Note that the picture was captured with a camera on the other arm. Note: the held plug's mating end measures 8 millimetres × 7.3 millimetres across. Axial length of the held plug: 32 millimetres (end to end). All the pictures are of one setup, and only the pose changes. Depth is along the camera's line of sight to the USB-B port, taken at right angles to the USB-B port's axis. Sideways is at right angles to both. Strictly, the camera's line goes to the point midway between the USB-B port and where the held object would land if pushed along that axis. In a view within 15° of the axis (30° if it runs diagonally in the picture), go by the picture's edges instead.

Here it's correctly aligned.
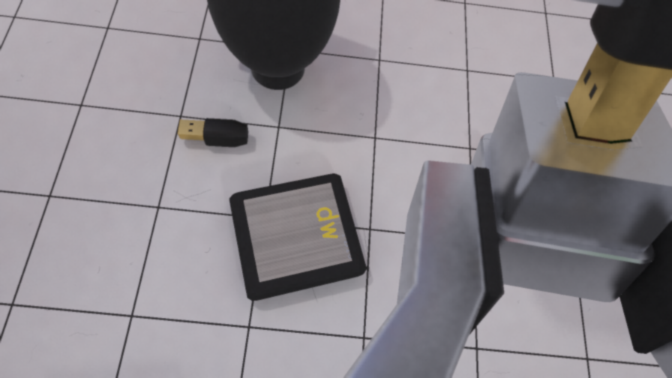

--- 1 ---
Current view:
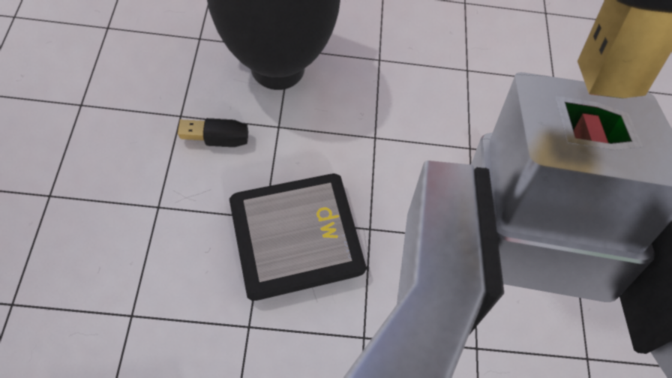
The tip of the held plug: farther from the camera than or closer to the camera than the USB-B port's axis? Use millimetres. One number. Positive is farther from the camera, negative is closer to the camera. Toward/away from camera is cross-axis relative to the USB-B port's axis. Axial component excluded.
0.9
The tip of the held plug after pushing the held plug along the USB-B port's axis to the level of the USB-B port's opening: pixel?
(590, 116)
